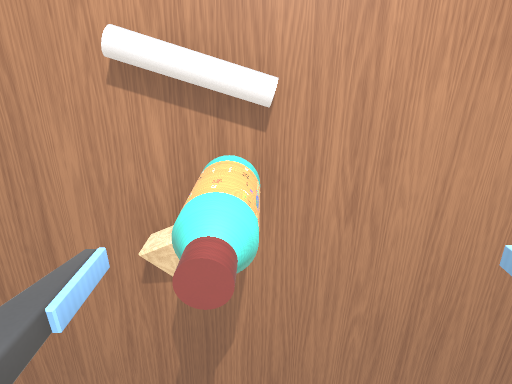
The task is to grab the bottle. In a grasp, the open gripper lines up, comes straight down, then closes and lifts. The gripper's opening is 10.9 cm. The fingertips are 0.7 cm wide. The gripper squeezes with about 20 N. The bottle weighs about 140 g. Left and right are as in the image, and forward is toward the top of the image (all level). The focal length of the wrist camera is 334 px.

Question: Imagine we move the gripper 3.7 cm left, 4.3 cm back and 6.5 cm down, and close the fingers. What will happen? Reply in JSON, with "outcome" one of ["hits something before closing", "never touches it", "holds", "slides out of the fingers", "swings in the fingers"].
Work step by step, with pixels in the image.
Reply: Open fingertips: [105, 258] and [319, 257]
Their height above the table: 10.6 cm
Way in: clear.
The fingers overlap it by 2.2 cm from their tips.
Width at the pads: 2.7 cm
Once gripped, the pads press on it head-on.
Weight: about 140 g
Center of mass: [222, 214], 0.1 cm horizontally from the middle of where it's gripped
The pads can hold that.
Answer: {"outcome": "holds"}

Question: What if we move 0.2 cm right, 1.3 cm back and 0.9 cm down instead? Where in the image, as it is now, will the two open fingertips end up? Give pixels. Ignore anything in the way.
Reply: [132, 277] and [476, 275]

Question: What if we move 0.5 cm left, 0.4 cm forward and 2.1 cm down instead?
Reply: [118, 210] and [445, 207]

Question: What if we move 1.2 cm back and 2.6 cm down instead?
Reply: [143, 247] and [444, 245]

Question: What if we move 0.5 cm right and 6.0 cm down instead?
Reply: [176, 183] and [422, 180]

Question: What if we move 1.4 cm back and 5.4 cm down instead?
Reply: [165, 217] and [411, 215]

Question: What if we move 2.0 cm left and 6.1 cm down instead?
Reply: [123, 182] and [365, 179]

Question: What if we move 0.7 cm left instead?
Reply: [85, 256] and [476, 254]
